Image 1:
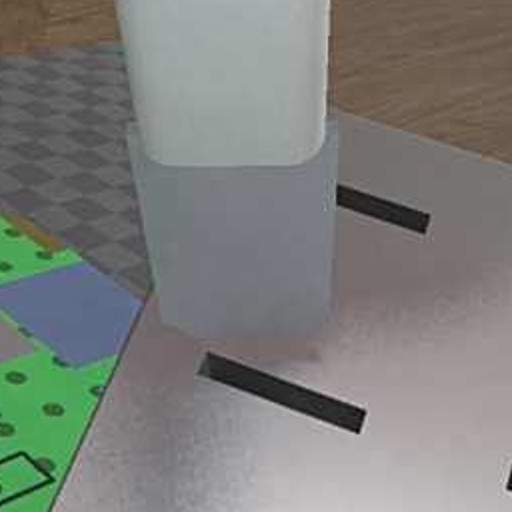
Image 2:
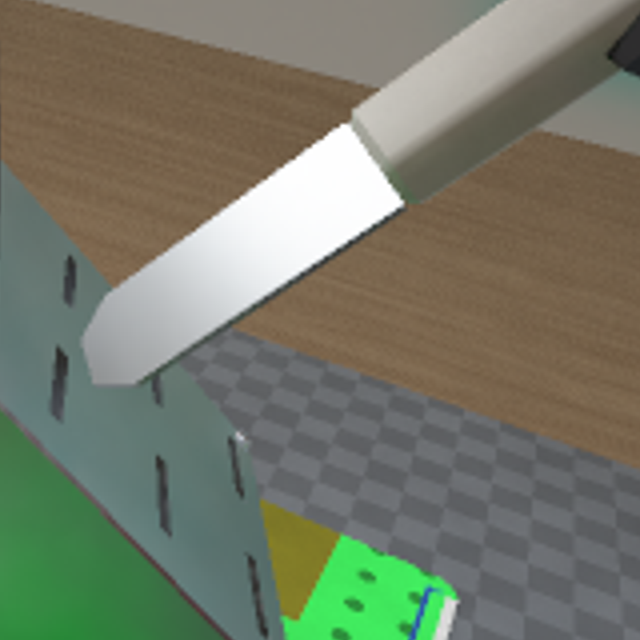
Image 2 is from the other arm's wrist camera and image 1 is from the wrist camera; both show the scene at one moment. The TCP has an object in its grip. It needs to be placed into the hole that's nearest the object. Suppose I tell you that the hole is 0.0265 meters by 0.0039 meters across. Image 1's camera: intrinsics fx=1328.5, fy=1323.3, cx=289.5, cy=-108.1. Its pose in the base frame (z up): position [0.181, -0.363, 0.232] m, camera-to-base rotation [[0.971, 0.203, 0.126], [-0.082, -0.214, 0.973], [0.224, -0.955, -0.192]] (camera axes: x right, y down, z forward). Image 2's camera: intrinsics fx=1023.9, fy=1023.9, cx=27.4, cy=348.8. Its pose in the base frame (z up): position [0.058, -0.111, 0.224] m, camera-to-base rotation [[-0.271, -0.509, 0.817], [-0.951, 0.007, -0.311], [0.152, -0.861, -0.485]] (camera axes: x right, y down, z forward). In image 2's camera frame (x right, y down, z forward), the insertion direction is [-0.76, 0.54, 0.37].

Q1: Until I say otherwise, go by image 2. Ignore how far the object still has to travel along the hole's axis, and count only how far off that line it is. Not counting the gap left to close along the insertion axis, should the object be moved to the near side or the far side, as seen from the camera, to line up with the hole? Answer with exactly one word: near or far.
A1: far

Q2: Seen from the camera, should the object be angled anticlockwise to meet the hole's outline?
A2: No

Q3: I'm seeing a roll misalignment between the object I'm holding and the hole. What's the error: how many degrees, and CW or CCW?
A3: 20.6° CCW

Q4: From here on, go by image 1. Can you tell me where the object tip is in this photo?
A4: (247, 336)

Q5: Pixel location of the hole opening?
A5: (281, 392)

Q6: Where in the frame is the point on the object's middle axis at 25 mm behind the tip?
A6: (242, 266)

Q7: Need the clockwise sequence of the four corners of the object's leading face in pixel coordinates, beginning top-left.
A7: (205, 334), (288, 333), (288, 339), (205, 339)

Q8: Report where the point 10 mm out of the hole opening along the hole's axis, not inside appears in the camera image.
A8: (281, 368)

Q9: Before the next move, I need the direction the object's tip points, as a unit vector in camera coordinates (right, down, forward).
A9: [0.00, 0.64, 0.77]

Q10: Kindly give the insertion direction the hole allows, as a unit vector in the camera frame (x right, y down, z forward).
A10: [0.00, 0.64, 0.77]

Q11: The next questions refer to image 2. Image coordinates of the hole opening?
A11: (59, 382)

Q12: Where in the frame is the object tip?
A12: (88, 362)

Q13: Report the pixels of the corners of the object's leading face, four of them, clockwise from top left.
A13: (80, 339), (83, 341), (96, 387), (93, 385)

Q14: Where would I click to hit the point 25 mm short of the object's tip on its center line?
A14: (195, 288)

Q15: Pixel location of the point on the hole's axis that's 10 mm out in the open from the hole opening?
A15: (98, 355)

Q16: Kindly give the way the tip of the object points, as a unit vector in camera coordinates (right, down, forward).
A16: [-0.76, 0.54, 0.37]

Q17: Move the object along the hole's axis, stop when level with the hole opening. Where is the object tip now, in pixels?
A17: (48, 389)

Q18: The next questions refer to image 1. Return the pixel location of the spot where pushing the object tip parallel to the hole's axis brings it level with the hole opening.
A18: (248, 361)
